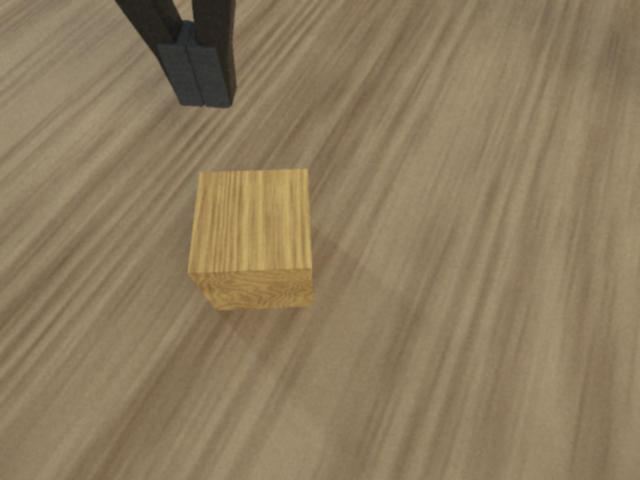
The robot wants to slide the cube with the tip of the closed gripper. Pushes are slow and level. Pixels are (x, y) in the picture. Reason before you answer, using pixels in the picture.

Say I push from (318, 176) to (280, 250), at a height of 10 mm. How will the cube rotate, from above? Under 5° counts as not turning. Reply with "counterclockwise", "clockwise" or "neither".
Center of mass: (259, 243)
Looking along the push, its line passes 6 mm left of the center of mass.
Pushing on the left turns it clockwise.
Answer: clockwise
